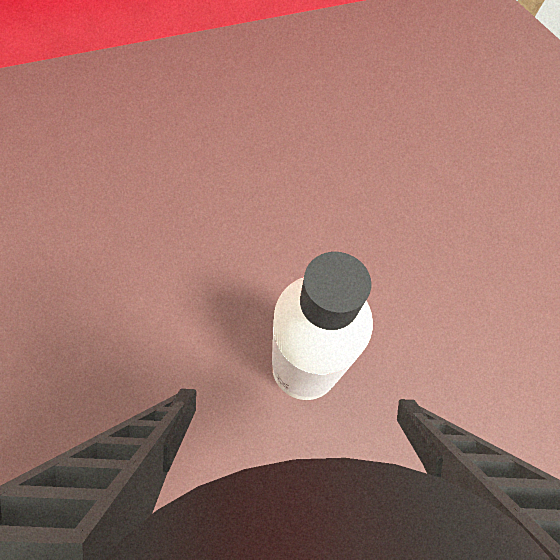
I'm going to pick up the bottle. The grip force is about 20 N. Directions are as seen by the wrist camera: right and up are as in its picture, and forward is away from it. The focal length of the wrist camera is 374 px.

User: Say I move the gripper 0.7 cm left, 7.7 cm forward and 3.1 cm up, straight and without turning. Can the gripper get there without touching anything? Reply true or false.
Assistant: false

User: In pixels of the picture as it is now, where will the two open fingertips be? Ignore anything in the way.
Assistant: [213, 304] and [343, 311]

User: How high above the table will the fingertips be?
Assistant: 8.2 cm

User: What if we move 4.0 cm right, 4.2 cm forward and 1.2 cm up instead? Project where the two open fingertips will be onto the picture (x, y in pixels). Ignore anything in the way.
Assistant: [296, 348] and [451, 356]

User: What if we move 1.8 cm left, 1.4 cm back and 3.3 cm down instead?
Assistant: [133, 510] and [356, 520]
